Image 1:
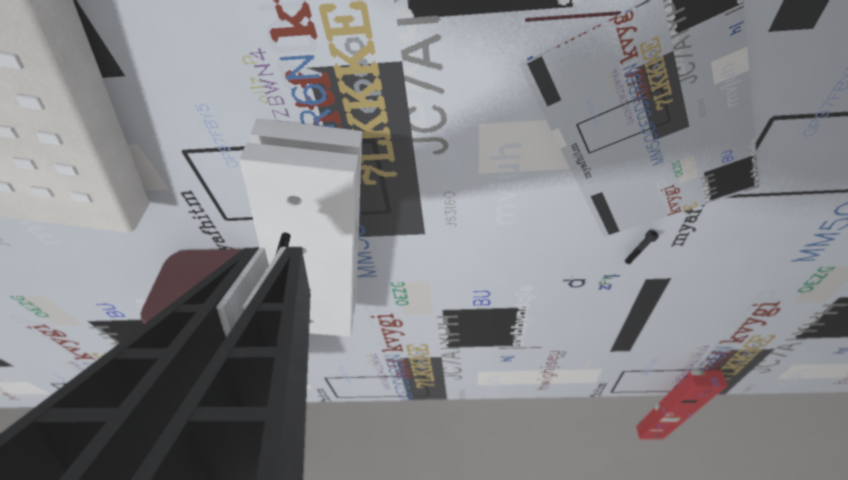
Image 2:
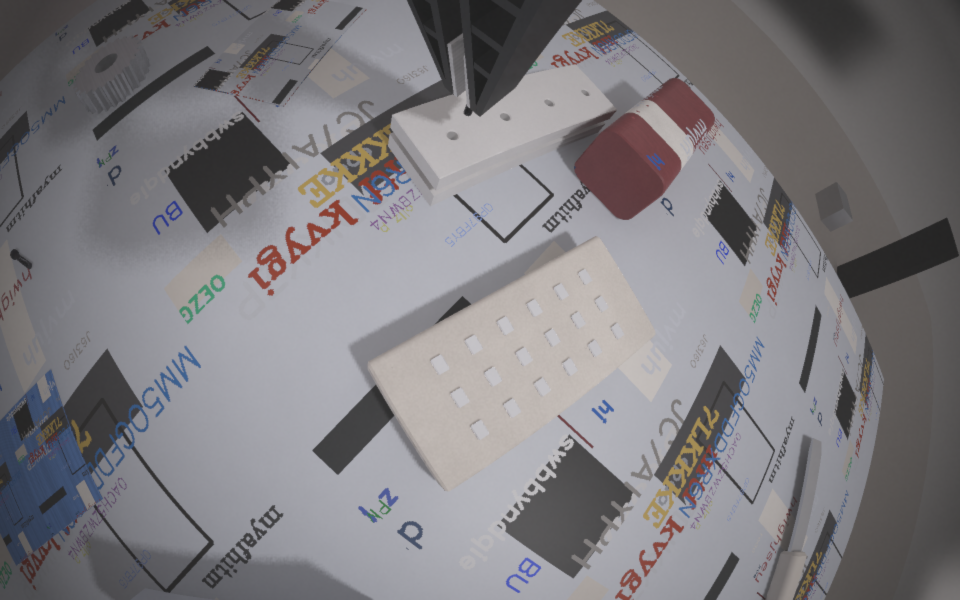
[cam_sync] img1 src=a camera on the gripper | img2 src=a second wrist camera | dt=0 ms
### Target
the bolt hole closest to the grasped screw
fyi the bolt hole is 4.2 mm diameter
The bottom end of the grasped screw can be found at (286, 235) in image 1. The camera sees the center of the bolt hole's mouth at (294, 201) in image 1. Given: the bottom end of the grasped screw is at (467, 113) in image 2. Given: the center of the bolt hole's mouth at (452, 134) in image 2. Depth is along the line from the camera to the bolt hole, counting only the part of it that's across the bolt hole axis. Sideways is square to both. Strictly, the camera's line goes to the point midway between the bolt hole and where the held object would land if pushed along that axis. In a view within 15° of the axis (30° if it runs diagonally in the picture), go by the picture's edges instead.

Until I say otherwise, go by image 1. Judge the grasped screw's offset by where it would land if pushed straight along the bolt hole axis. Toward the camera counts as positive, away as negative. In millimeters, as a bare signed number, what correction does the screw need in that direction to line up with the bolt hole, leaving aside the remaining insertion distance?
2.8
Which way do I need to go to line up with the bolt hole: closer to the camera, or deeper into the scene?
Closer to the camera.
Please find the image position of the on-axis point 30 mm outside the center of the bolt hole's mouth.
(272, 282)
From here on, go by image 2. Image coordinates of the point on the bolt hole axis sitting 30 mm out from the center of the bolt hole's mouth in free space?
(474, 75)
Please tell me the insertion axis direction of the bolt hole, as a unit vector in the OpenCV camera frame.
[-0.27, 0.27, 0.92]
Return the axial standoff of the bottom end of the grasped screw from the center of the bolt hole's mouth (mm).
11.3 mm
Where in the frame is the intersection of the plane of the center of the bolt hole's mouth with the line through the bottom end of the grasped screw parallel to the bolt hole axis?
(459, 133)
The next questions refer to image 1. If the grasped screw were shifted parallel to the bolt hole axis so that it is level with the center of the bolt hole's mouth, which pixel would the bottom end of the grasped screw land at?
(293, 207)
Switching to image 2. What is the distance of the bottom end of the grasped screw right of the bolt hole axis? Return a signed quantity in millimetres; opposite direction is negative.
2.2
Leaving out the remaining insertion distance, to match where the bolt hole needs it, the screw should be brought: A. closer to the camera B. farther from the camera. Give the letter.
A
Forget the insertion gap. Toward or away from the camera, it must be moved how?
Toward the camera
